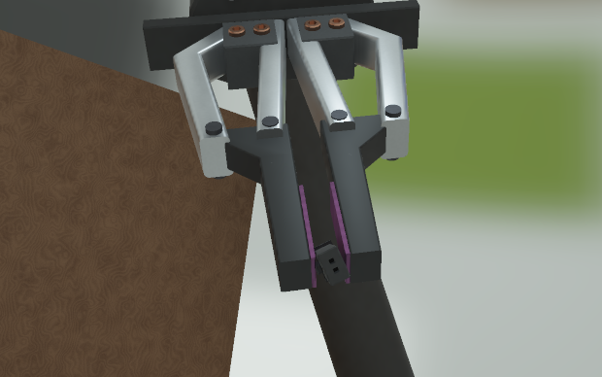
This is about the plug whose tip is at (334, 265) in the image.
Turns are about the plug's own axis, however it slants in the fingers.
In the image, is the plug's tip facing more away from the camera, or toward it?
toward

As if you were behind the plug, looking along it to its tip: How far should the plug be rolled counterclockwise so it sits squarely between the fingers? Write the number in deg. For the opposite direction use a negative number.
19
